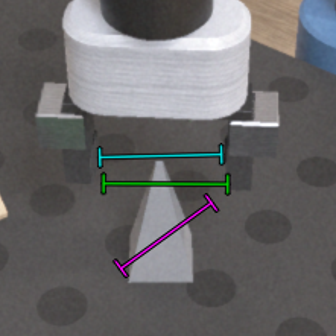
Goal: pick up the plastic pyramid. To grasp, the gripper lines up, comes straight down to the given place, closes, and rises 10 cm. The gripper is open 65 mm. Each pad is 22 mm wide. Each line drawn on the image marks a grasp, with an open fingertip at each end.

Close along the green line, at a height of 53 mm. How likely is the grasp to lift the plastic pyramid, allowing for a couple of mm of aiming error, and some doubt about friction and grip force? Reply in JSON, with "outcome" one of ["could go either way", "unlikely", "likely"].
{"outcome": "likely"}
